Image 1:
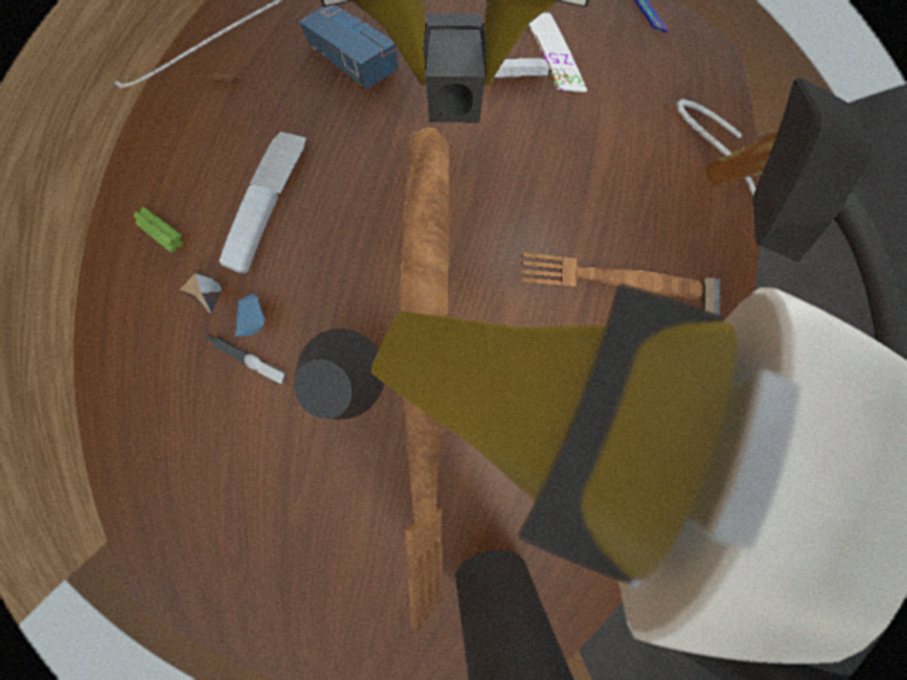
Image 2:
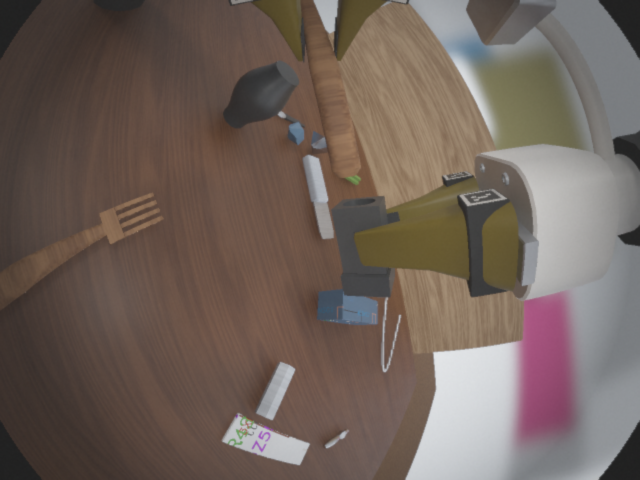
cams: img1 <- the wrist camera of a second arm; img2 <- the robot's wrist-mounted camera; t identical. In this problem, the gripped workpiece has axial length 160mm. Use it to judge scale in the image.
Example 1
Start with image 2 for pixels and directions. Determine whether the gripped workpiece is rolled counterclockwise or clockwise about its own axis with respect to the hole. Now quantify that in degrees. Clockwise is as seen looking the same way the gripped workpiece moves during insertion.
Counterclockwise, 22.6°
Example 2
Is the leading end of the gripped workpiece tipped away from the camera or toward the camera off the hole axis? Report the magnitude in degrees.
0.0°
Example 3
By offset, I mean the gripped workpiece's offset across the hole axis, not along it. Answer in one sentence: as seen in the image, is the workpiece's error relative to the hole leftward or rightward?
Its error is leftward.
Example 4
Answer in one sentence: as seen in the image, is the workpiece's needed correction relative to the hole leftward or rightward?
Its needed correction is rightward.
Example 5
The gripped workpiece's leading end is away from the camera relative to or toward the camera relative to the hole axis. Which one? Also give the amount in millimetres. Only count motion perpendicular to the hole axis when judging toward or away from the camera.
Away, 9.8 mm
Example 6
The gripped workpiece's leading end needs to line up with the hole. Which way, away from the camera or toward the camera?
Toward
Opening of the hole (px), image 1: (454, 100)
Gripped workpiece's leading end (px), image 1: (430, 135)
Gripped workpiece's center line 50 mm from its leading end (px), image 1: (425, 266)
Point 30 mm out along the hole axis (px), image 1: (455, 162)
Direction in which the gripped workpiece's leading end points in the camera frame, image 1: [0.00, -0.99, 0.12]
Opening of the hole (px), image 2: (359, 202)
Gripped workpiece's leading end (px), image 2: (347, 176)
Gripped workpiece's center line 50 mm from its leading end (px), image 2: (328, 86)
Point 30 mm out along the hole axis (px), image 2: (348, 142)
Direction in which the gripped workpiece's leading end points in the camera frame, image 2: [0.21, 0.91, 0.36]
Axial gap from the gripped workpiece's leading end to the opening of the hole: 12.7 mm
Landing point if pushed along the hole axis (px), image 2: (352, 199)
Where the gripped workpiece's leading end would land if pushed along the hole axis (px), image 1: (431, 112)
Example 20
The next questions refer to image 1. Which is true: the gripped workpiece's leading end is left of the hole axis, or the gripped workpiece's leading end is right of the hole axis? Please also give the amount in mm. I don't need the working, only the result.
Left, 8.2 mm
